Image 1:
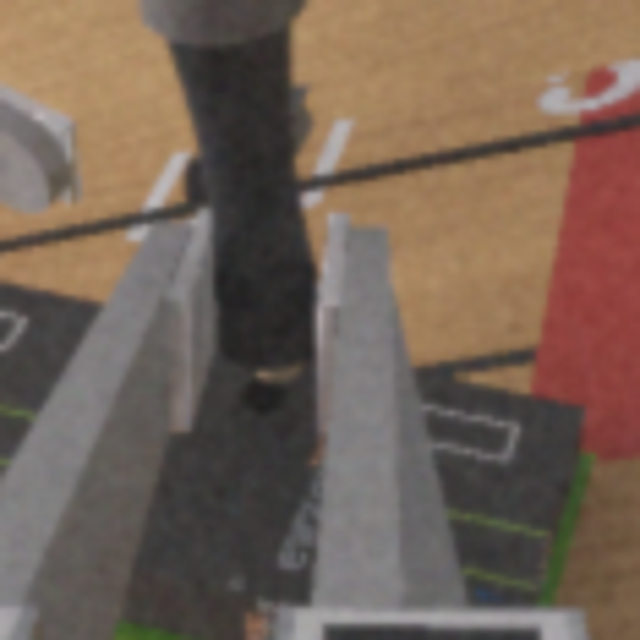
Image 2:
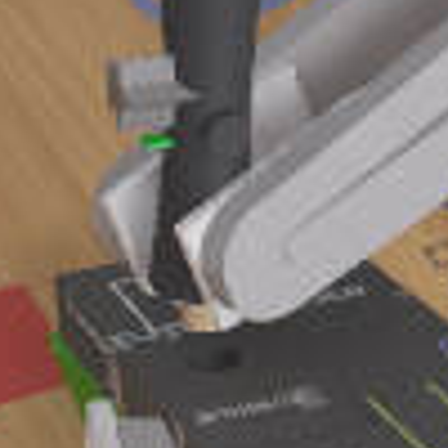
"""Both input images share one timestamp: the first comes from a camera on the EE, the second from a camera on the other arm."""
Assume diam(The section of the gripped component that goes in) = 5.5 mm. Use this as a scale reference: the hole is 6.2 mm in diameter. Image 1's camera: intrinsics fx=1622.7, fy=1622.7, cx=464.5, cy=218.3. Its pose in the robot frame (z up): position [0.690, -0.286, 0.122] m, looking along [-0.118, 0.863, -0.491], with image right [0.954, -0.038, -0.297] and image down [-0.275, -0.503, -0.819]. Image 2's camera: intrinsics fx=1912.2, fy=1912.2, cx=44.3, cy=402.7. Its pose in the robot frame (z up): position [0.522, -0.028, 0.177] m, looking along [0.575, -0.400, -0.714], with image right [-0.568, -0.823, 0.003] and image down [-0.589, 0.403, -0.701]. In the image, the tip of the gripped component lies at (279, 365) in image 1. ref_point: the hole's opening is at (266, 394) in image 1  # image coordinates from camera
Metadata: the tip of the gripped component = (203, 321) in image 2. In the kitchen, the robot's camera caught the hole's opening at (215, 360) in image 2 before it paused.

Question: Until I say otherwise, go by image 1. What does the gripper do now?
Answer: Swing the gripped component's rear end 5 deg right, pivoting on its tip. Move the gripped component 1.6 mm left. Then slide it straight in.
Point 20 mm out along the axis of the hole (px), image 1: (262, 256)
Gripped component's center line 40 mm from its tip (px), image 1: (234, 67)
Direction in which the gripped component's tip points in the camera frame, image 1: [0.04, 0.78, 0.62]
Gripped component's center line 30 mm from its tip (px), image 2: (208, 73)
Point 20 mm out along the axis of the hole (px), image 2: (204, 197)
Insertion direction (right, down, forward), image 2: [0.10, 0.90, 0.43]
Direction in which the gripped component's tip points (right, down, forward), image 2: [0.02, 0.88, 0.48]
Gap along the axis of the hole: 4.4 mm
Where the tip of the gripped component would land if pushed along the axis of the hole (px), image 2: (206, 356)
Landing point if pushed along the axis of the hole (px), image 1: (280, 394)
